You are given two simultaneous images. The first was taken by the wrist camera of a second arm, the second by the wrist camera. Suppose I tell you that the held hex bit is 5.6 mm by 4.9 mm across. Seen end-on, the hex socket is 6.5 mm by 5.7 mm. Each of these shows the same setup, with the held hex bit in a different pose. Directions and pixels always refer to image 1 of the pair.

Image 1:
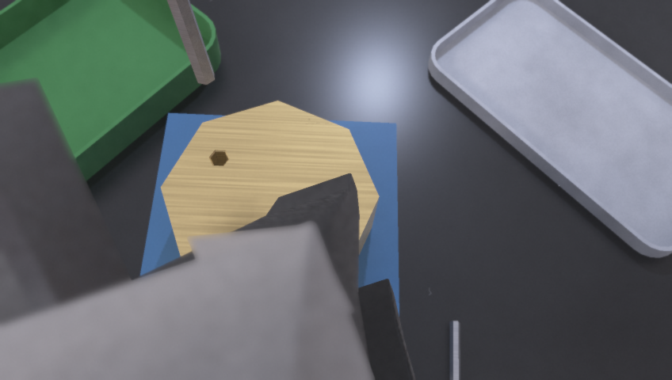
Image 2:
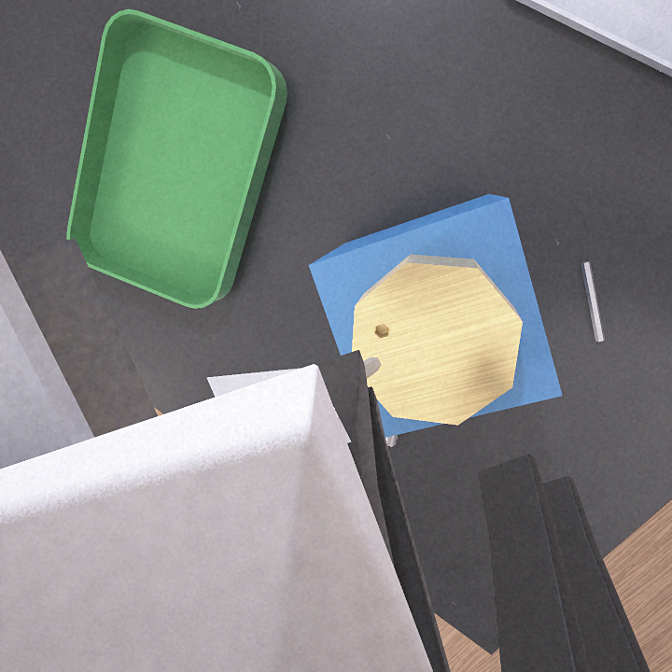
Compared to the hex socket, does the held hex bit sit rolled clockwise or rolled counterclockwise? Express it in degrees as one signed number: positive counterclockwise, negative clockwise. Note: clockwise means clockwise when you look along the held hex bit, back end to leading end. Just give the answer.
-18.1
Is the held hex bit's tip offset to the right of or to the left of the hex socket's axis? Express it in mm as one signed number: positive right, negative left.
2.5

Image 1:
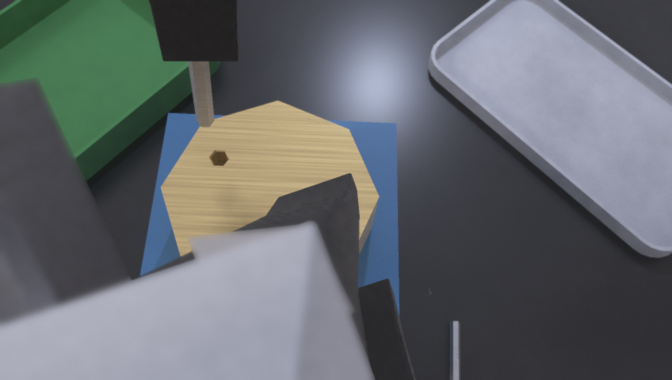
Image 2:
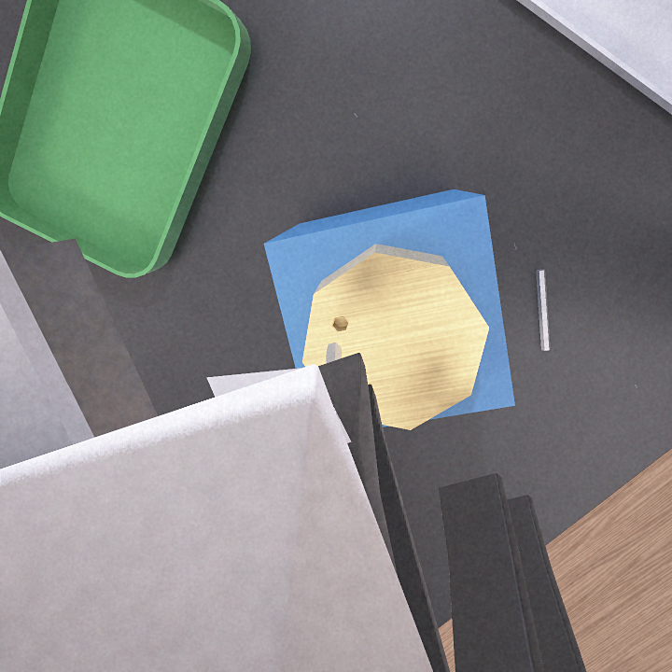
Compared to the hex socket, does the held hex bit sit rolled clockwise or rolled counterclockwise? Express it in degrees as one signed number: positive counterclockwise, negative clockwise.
4.6
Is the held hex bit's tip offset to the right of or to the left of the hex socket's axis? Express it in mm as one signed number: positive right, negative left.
-1.1
